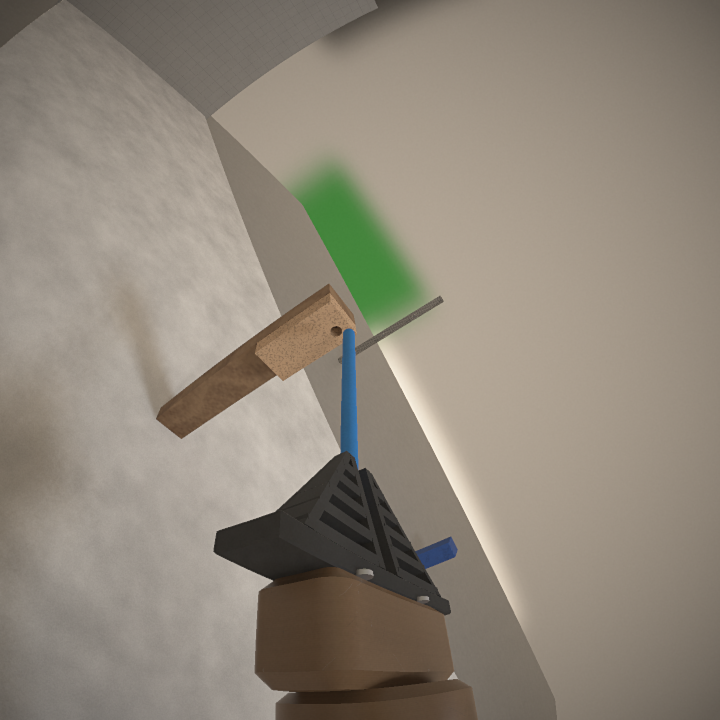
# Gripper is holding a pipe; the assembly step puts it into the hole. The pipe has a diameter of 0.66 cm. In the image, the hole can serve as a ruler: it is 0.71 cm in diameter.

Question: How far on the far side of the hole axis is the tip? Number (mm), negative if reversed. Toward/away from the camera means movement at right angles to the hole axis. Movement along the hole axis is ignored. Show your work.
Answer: Tip at (348, 333), hole at (336, 331)
Gap along the axis ≈ 10.7 mm
Pushed straight in, it lands at (347, 324)
Its miss has a component of 5.5 px towards the camera
Scale that way ≈ 1.49 px/mm
Offset = 5.5 / 1.49 = 3.7 mm
=> -3.7

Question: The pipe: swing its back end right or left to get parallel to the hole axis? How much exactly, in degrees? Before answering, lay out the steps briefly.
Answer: Tip at (348, 333)
50 mm back along its center line: (348, 391)
If it were straight, that would be at (358, 390)
The difference has a component of 9.7 px left
At about 2.26 px/mm, that's 9.7 / 2.26 = 4.3 mm
Its back end leans asin(4.3 / 50) = 5° that way, so its tip points right
=> 5 degrees right

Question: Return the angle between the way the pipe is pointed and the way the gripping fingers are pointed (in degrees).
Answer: 3

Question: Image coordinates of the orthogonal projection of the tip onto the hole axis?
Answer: (337, 340)

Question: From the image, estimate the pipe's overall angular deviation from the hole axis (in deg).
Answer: 5
